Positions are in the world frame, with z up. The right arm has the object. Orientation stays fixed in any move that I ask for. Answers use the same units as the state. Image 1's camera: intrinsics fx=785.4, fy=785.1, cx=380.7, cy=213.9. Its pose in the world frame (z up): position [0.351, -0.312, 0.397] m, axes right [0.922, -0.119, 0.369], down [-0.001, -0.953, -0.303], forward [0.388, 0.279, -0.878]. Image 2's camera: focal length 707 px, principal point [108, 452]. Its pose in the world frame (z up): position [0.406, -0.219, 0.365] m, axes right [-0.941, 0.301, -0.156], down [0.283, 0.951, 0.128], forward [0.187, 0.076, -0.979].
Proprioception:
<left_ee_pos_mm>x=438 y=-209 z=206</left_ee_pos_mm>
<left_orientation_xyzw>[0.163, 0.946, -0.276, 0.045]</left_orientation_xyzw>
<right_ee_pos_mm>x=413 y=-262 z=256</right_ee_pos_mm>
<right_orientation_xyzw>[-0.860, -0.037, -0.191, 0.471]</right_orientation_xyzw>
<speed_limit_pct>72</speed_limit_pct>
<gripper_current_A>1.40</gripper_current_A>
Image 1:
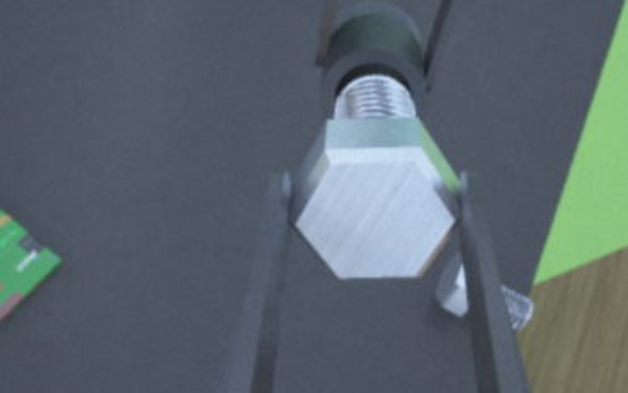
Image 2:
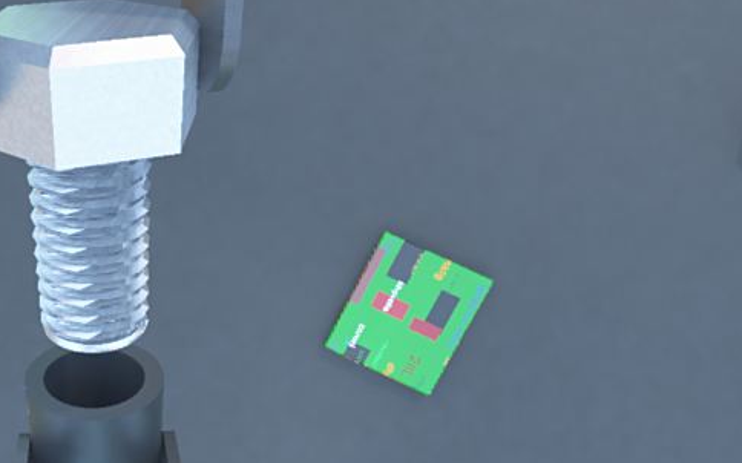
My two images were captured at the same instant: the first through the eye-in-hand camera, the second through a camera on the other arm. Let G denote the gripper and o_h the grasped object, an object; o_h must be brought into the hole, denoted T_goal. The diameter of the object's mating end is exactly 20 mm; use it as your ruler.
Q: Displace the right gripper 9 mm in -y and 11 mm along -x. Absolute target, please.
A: x=402 y=-271 z=256
